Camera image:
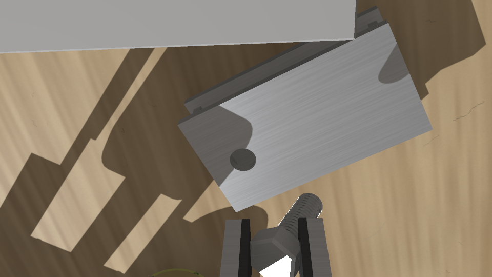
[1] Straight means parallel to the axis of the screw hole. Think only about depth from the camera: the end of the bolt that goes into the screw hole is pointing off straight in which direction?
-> Away from the camera

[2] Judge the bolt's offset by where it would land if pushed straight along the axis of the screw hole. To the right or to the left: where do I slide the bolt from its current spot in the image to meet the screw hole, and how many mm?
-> To the left, 21.2 mm

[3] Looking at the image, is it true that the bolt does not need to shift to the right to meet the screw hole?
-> Yes

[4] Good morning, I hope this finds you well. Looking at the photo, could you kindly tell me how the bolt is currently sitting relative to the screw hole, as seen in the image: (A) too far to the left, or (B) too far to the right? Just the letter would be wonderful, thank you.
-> B

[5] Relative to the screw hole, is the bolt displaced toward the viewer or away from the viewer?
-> Toward the viewer

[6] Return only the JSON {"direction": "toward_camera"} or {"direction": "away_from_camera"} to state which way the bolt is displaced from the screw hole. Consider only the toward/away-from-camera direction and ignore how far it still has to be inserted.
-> {"direction": "toward_camera"}

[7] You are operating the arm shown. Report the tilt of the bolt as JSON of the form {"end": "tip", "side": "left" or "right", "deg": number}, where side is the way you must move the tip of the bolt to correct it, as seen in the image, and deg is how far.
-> {"end": "tip", "side": "left", "deg": 24}
